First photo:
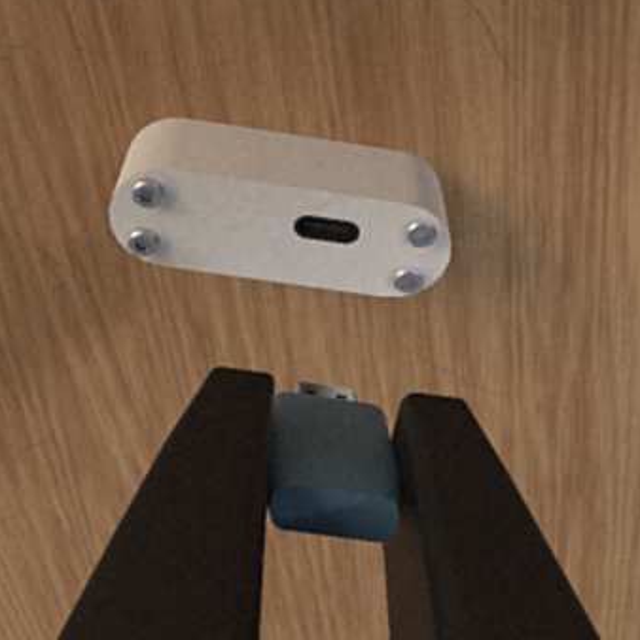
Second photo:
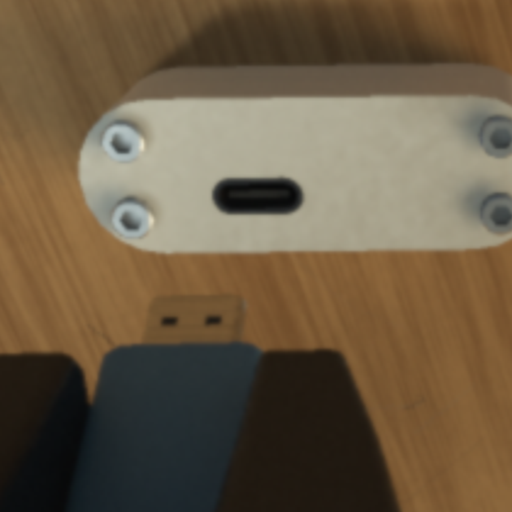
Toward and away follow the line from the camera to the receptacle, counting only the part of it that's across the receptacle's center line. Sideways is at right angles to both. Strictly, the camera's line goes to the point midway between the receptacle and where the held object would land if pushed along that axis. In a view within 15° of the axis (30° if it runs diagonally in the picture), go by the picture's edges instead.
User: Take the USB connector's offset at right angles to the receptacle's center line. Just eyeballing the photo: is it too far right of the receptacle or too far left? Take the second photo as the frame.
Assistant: It's too far left.

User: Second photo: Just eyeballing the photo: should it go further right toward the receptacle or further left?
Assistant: It should go further right.

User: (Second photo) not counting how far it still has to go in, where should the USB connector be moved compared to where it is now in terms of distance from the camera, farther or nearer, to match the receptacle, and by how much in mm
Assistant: farther, 1 mm

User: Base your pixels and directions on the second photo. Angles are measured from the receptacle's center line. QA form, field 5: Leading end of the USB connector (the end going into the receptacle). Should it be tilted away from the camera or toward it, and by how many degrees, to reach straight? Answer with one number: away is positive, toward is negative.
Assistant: 18.7°

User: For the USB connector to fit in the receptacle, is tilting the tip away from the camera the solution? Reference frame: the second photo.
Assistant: Yes

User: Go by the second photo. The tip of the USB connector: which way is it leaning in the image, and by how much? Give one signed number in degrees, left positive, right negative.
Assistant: 11.2°

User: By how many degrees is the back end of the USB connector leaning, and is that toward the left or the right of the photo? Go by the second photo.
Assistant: 11.2°, toward the right.

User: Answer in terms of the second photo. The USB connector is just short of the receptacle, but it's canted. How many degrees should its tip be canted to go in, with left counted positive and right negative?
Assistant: -11.2°
